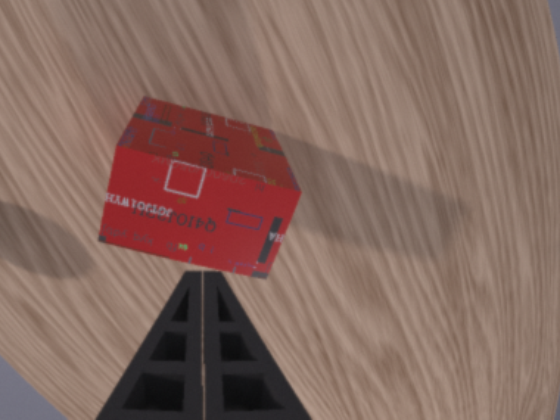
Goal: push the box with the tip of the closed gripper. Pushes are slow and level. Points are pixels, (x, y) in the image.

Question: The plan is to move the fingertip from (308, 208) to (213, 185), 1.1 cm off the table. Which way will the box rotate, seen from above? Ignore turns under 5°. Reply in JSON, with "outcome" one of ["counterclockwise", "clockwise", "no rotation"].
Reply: {"outcome": "clockwise"}
